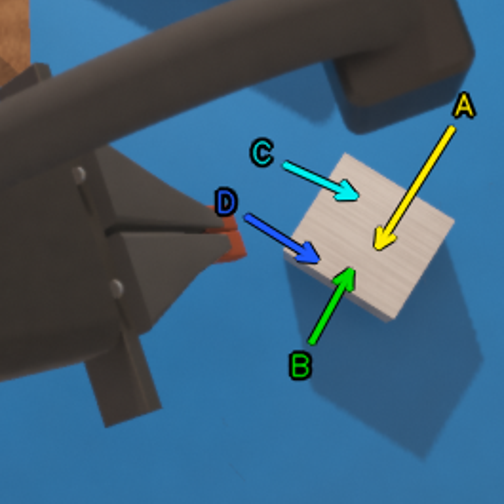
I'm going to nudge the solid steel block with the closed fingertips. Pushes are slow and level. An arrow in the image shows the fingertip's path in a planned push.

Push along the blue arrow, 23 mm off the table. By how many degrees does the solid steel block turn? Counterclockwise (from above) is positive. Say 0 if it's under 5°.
24
